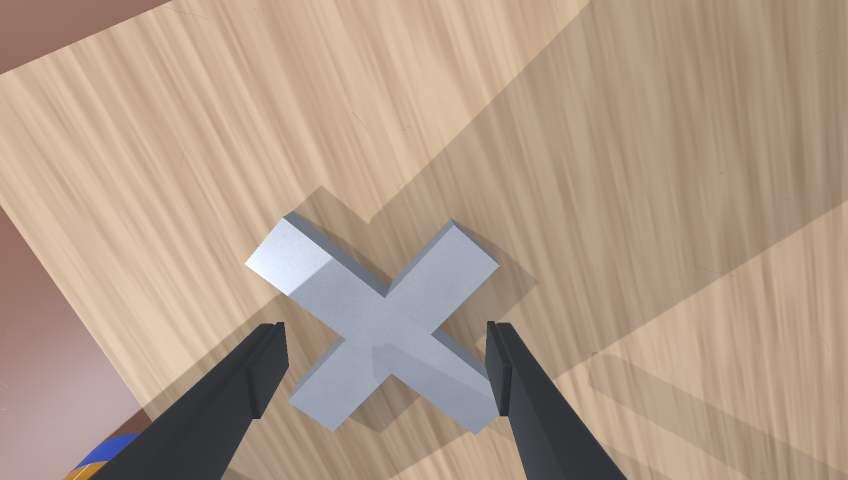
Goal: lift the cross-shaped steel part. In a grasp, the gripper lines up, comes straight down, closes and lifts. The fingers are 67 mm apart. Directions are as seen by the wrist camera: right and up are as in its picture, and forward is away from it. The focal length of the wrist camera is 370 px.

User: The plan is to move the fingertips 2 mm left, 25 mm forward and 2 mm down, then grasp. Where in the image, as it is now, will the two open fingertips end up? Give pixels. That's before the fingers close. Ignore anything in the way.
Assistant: (304, 332) and (470, 331)

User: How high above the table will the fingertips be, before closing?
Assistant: 8 mm

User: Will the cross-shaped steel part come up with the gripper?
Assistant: Yes
